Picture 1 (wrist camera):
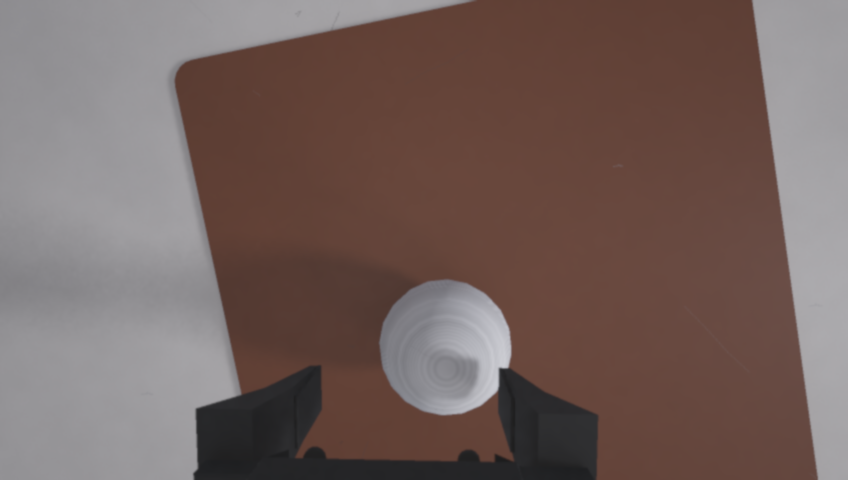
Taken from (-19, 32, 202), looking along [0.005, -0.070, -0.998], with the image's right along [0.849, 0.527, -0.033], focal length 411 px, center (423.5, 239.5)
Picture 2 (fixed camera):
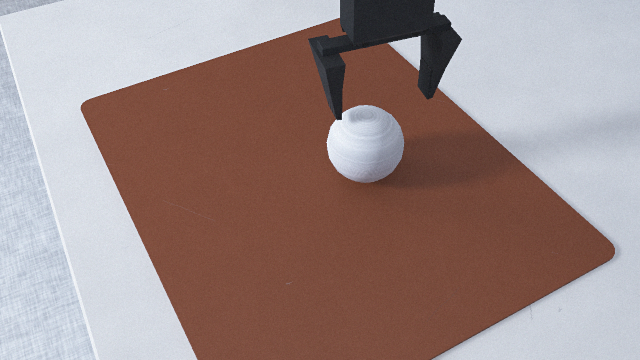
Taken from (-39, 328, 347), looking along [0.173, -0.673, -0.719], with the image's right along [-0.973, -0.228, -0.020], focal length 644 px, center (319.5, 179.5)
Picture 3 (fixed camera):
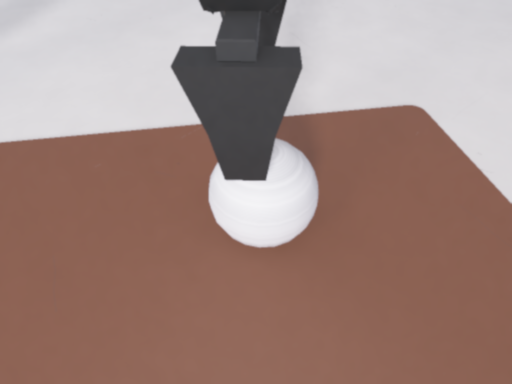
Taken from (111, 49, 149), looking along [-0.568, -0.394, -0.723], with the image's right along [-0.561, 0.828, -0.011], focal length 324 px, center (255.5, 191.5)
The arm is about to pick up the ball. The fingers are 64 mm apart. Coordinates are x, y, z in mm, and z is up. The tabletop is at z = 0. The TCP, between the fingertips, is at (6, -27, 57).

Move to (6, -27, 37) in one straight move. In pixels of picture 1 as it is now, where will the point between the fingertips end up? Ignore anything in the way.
(412, 367)

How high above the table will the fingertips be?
37 mm

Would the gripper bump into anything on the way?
Yes.
